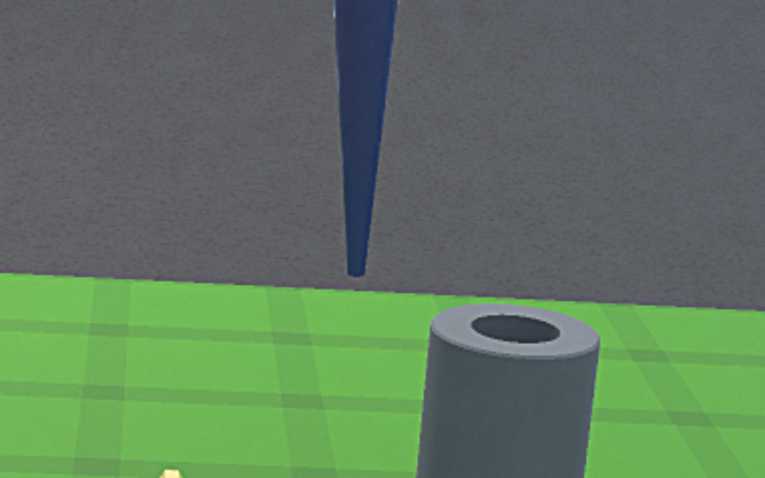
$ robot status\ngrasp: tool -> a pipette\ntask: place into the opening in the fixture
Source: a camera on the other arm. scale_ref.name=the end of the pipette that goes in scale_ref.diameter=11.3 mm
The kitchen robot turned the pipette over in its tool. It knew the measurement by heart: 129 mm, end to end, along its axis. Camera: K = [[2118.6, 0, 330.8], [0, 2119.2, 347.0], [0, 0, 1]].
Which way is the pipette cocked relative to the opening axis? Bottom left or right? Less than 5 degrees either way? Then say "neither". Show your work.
Bottom at (356, 274)
30 mm back along its center line: (364, 43)
If it were straight, that would be at (374, 43)
The difference has a component of 10.5 px left
At about 8.02 px/mm, that's 10.5 / 8.02 = 1.3 mm
Its upper end leans asin(1.3 / 30) = 2° that way, so its bottom points right
Answer: neither
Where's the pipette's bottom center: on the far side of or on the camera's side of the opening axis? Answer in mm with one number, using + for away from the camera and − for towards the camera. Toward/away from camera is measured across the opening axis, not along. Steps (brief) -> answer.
Bottom at (356, 274), opening at (515, 328)
Gap along the axis ≈ 13.8 mm
Pushed straight in, it lands at (347, 375)
Its miss has a component of 61.8 px towards the camera
Scale that way ≈ 2.29 px/mm
Offset = 61.8 / 2.29 = 27.0 mm
Answer: -27.0
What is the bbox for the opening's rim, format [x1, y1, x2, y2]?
[470, 314, 560, 343]
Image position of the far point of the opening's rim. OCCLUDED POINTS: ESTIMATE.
(515, 315)
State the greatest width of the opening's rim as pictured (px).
90 px
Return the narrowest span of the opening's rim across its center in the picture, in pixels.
27 px
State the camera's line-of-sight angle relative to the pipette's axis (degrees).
73 degrees
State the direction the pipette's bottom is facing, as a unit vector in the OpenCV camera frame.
[-0.03, 0.94, 0.33]
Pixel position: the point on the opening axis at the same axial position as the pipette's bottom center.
(525, 235)
